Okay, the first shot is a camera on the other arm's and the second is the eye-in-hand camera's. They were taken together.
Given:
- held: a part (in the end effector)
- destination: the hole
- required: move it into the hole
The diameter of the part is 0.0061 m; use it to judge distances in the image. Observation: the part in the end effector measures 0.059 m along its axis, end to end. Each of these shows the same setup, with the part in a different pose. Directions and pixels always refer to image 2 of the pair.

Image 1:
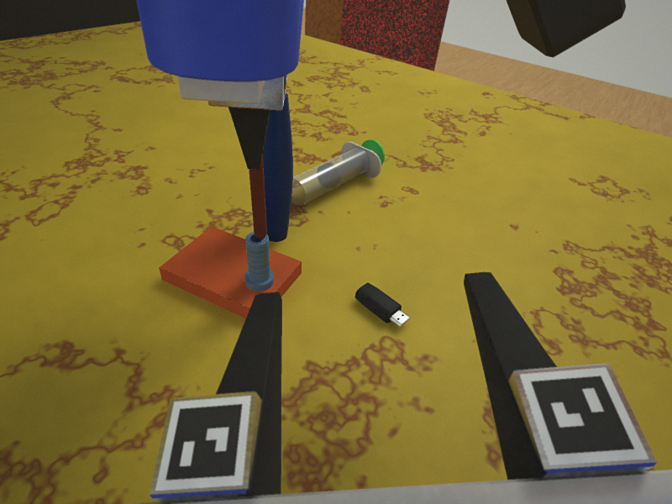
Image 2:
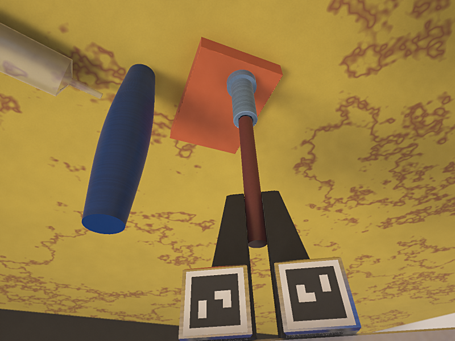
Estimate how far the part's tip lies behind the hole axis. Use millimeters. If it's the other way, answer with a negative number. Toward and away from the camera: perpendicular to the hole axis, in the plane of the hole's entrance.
-1.7

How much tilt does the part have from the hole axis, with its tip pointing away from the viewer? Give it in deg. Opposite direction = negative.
-0.9
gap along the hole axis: 0.2 mm

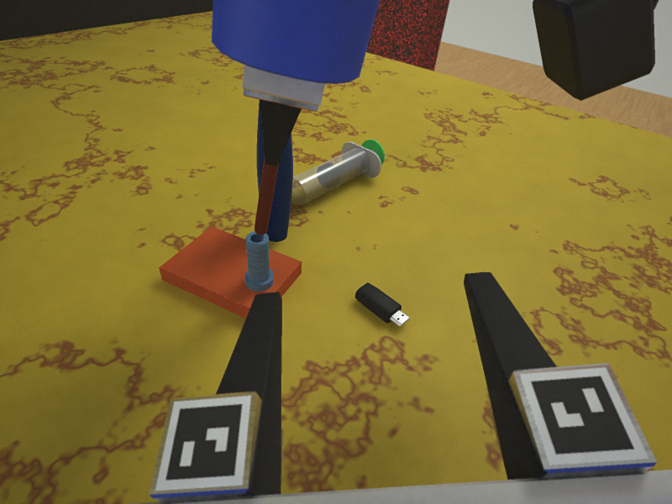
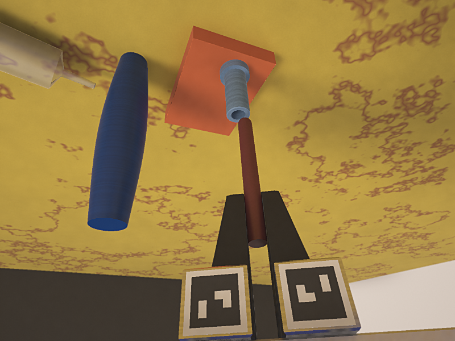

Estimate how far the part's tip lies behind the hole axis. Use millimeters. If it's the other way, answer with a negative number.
-1.8

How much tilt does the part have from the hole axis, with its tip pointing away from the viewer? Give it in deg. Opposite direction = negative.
9.1
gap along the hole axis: 4.4 mm

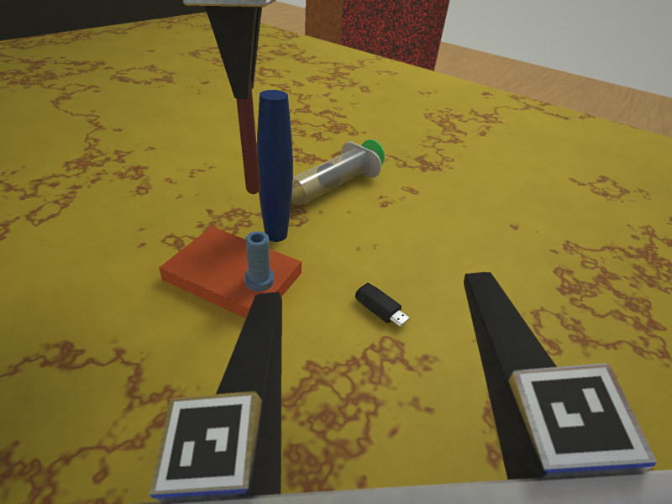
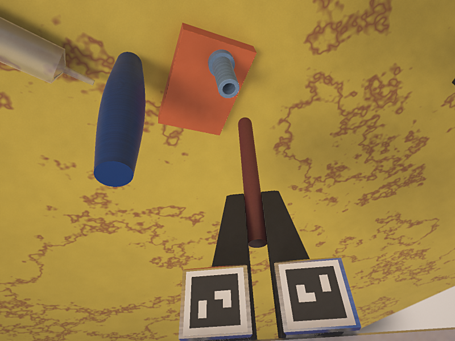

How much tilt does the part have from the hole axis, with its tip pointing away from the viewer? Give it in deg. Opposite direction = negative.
-1.9
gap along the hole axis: 26.3 mm
